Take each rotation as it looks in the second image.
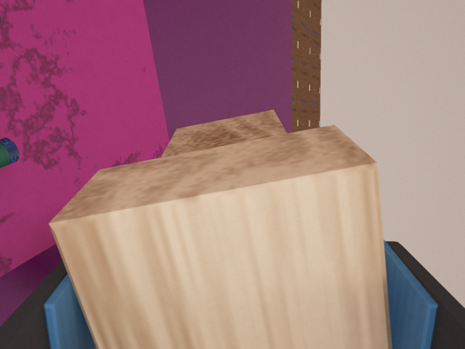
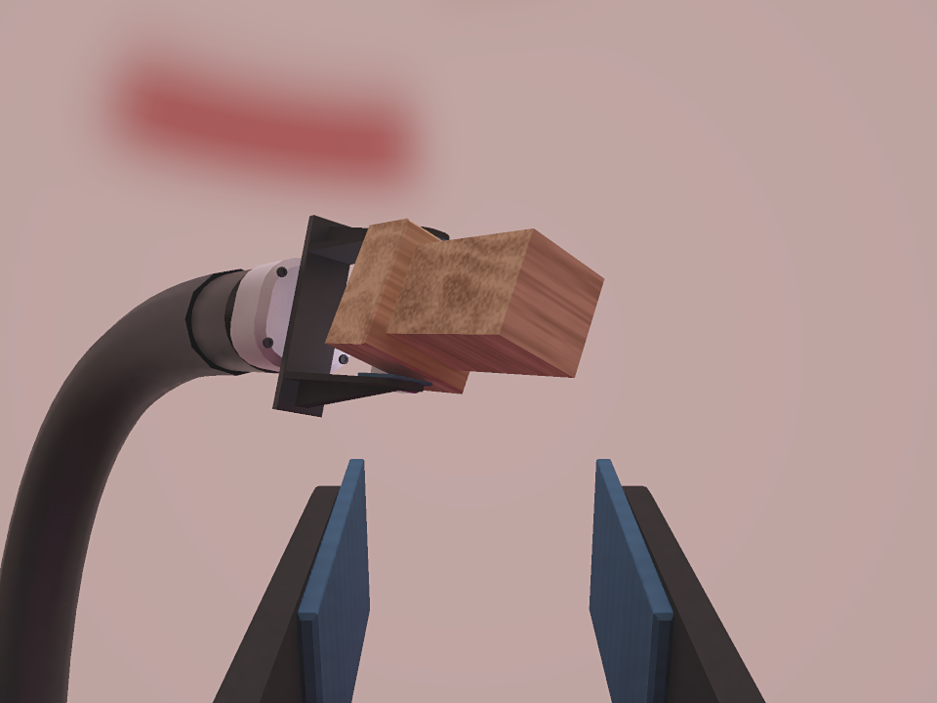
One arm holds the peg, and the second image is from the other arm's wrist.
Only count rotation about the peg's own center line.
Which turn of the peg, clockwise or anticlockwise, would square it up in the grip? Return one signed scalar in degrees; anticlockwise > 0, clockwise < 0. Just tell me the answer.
11

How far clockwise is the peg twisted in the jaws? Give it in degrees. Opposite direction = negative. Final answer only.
11
